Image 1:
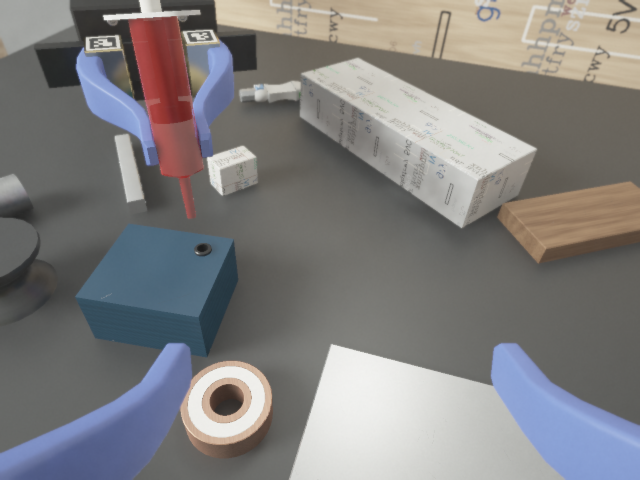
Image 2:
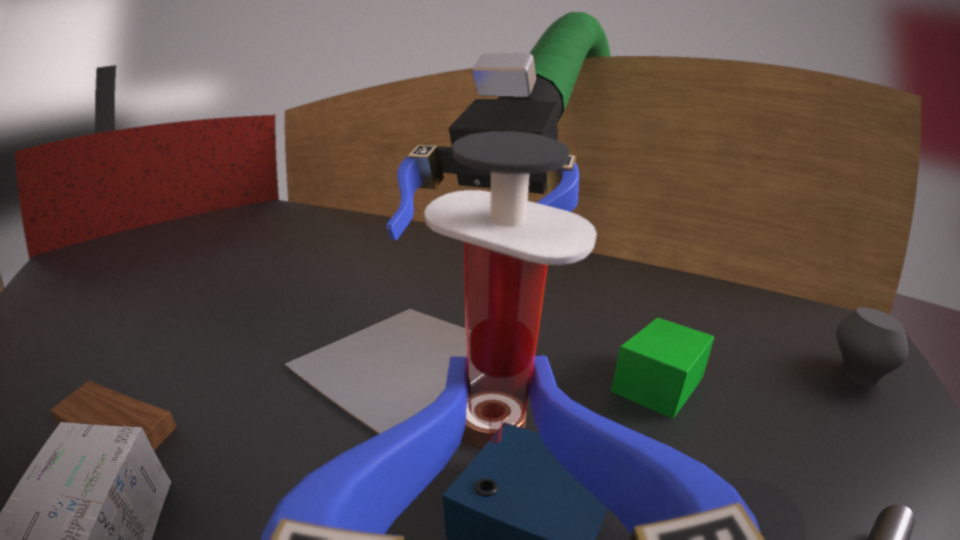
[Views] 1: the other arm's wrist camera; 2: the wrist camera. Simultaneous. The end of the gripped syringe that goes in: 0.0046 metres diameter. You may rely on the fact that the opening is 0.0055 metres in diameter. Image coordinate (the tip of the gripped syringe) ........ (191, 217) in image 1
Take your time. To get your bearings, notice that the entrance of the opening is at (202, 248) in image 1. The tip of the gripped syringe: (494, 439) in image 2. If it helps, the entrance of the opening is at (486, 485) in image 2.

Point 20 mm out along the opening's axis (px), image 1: (197, 216)
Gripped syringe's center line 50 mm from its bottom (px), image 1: (169, 103)
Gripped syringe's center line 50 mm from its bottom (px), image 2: (501, 336)
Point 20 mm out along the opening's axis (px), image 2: (487, 448)
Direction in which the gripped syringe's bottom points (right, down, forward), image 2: [-0.01, 0.82, 0.57]
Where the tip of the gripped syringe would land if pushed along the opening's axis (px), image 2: (492, 480)
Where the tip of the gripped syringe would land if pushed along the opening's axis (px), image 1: (198, 252)

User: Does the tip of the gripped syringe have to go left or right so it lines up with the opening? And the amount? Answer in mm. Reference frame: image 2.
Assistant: Left, 2.2 mm

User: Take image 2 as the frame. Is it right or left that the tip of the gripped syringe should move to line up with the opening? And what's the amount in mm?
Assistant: Left, 2.2 mm

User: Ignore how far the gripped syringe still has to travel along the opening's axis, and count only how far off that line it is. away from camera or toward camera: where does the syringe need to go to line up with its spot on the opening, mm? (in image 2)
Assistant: toward camera, 2.6 mm

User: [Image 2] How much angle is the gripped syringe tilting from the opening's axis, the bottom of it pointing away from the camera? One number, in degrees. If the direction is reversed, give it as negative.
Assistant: 17.0

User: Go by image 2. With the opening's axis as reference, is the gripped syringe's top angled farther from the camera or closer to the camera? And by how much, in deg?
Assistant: Closer, 17.0 degrees
